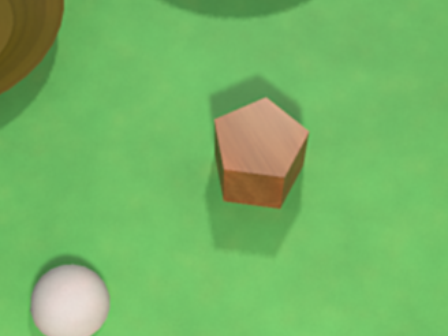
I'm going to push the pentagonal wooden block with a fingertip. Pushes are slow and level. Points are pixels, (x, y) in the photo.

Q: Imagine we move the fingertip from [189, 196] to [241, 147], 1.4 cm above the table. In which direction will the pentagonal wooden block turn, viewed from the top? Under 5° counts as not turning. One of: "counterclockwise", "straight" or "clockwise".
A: clockwise
